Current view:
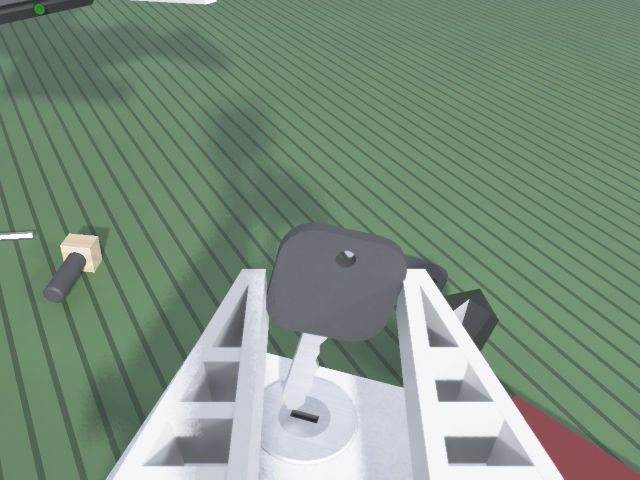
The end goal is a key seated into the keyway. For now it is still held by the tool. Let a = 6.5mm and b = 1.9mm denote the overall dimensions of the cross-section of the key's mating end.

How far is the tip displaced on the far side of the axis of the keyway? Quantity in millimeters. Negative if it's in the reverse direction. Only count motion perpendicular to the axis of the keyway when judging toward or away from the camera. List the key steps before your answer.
Tip at [292, 406], keyway at [304, 416]
Gap along the axis ≈ 2.5 mm
Pushed straight in, it lands at [291, 413]
Its miss has a component of 2.6 px away from the camera
Scale that way ≈ 3.33 px/mm
Offset = 2.6 / 3.33 = 0.8 mm
Answer: 0.8
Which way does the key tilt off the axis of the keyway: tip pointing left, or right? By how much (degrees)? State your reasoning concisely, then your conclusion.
Tip at [292, 406]
50 mm back along its center line: [352, 235]
If it were straight, that would be at [299, 230]
The difference has a component of 53.0 px right
At about 5.18 px/mm, that's 53.0 / 5.18 = 10.2 mm
Its tail end leans asin(10.2 / 50) = 12° that way, so its tip points left
Answer: left, 12°
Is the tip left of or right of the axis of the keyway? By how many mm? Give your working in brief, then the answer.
Tip at [292, 406], keyway at [304, 416]
Gap along the axis ≈ 2.5 mm
Pushed straight in, it lands at [291, 413]
Its miss has a component of 12.9 px left
Scale that way ≈ 4.19 px/mm
Offset = 12.9 / 4.19 = 3.1 mm
Answer: left, 3.1 mm
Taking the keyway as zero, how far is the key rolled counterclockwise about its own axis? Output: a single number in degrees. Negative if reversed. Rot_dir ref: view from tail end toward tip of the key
17
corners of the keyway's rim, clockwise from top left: [292, 409], [319, 416], [316, 423], [289, 416]
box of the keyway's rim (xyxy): [289, 409, 319, 423]
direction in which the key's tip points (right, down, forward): [-0.26, 0.80, 0.54]
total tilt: 12°
